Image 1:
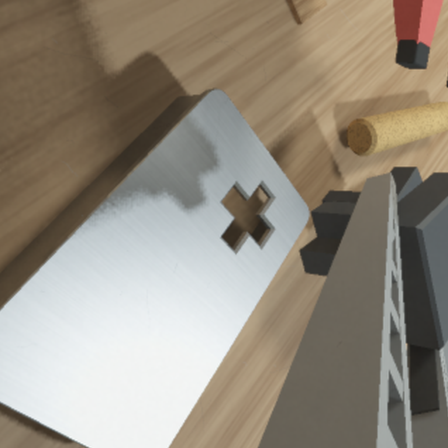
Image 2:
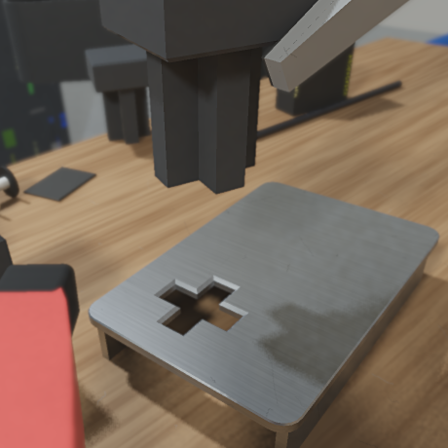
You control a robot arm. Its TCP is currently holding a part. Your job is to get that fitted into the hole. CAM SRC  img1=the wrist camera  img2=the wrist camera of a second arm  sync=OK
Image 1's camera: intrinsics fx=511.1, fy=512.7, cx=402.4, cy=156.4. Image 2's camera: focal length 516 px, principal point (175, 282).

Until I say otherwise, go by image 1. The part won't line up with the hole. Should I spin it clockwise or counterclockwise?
Spin it 24° counterclockwise.
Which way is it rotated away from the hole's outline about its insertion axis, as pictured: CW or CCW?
CW
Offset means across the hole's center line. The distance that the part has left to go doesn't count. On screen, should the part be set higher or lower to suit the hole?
higher
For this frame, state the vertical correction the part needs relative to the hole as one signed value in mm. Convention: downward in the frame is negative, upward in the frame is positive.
+6.0 mm
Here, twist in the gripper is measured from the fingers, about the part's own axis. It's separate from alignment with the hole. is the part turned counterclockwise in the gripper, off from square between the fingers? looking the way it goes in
no
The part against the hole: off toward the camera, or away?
toward the camera
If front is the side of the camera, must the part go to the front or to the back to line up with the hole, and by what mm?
To the back, 1.9 mm.
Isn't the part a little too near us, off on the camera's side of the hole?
Yes
